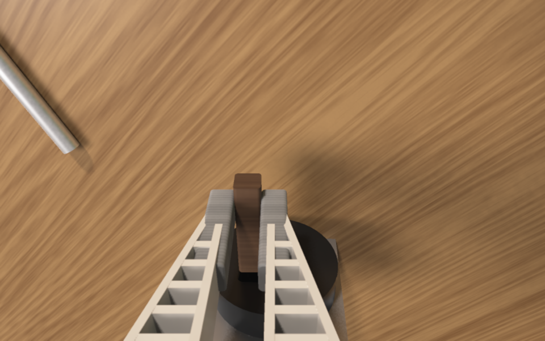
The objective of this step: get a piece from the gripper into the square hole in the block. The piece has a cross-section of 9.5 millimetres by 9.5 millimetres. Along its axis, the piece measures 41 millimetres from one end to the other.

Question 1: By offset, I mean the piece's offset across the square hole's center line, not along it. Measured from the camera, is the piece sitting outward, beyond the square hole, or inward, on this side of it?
Outward
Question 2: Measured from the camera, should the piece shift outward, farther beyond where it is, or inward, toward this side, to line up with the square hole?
Inward
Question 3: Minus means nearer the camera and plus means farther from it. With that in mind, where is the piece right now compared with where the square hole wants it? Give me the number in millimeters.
+1.0 mm
